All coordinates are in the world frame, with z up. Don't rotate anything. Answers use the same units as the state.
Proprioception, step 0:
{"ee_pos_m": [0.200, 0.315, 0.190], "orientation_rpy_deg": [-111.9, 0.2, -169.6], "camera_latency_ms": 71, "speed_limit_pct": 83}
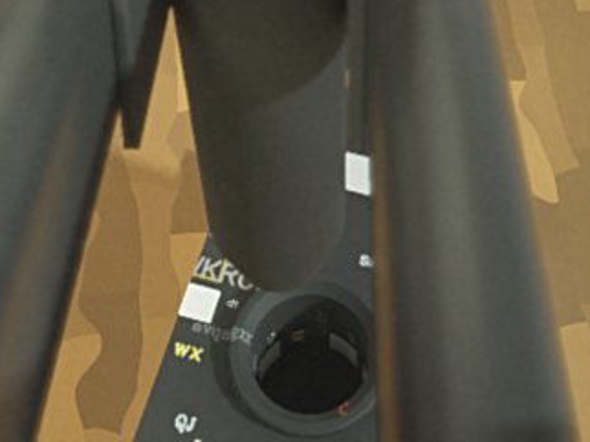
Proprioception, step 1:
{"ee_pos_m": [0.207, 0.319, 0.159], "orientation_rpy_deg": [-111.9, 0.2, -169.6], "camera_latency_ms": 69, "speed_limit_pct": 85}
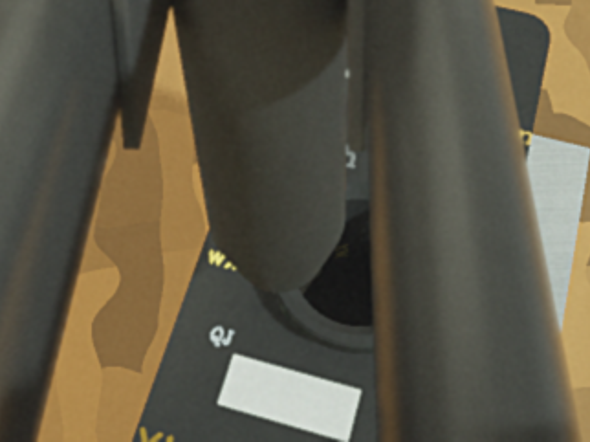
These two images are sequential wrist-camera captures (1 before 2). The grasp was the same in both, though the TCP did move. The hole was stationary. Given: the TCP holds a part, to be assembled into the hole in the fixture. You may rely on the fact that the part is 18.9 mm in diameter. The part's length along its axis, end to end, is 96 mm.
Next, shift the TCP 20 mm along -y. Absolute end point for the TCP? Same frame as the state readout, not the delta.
[0.207, 0.299, 0.159]
